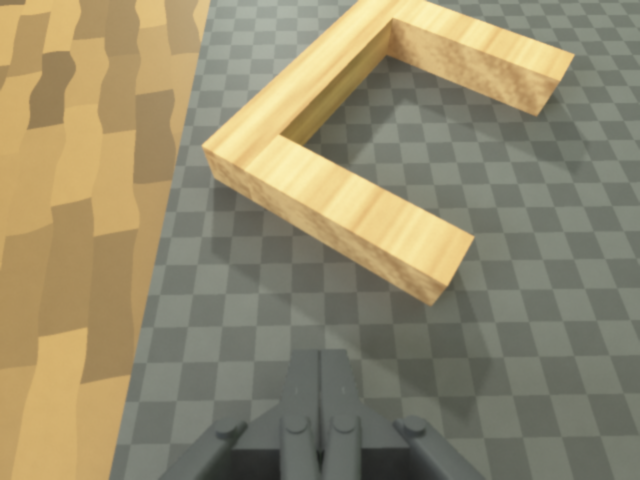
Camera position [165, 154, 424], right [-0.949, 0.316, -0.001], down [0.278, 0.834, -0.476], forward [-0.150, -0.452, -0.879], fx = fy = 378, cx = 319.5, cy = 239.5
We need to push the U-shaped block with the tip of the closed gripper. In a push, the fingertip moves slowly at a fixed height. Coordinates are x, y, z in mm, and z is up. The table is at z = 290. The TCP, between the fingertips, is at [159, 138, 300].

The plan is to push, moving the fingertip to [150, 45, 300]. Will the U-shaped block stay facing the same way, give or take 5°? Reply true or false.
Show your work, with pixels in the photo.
The push goes from [319, 381] to [272, 154].
In the photo, it goes mostly up.
The center of mass is at [373, 103].
The push's line passes left of the center of mass.
Pushing up, left of the center of mass, turns it clockwise.
Answer: false

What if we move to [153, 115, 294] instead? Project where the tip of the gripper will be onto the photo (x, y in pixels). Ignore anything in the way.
[315, 311]

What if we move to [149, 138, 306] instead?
[351, 366]
